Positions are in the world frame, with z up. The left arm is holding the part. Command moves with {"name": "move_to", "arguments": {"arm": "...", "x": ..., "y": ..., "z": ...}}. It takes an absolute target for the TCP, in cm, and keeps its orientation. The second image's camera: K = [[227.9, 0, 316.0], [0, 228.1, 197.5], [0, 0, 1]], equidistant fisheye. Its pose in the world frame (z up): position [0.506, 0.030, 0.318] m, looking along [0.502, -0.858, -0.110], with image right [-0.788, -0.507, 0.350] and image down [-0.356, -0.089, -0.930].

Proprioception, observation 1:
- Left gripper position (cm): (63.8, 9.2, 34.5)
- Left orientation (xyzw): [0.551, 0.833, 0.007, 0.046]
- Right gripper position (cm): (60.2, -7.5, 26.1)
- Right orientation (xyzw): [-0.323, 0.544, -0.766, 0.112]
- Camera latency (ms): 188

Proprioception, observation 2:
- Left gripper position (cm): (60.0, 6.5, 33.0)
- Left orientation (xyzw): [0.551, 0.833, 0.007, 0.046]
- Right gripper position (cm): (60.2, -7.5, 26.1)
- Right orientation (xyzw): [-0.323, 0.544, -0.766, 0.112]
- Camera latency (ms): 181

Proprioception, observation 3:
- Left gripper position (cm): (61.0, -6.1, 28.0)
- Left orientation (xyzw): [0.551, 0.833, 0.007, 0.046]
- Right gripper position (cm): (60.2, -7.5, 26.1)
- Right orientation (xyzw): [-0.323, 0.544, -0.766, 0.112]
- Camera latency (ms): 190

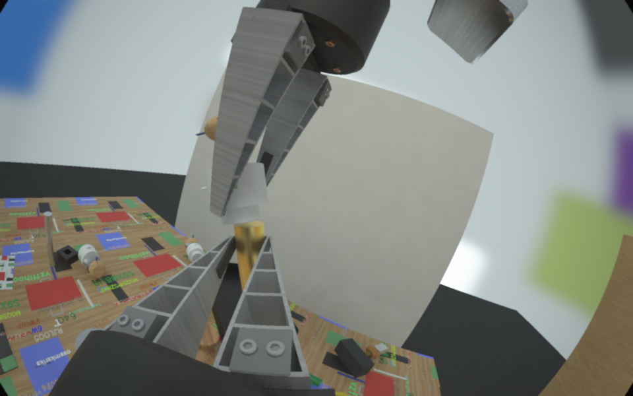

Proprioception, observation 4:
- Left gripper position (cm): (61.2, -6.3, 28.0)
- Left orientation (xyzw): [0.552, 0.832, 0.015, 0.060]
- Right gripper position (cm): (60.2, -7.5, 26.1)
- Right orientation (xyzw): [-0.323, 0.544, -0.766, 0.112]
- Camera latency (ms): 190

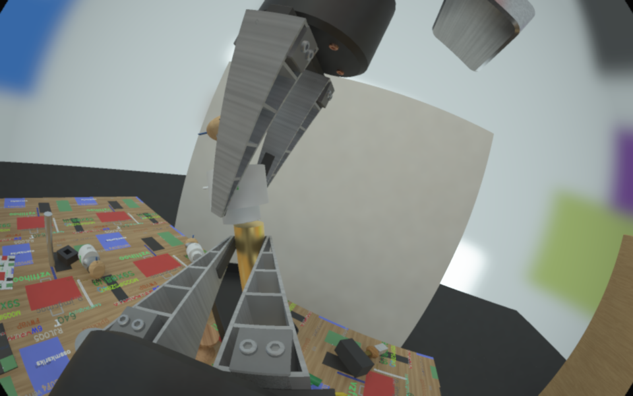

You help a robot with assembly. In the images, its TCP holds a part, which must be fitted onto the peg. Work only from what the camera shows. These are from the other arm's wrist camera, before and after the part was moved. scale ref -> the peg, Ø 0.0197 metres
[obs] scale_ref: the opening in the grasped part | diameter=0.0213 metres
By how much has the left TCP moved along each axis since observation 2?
(1.2, -12.8, -5.0)

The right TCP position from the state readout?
(60.2, -7.5, 26.1)
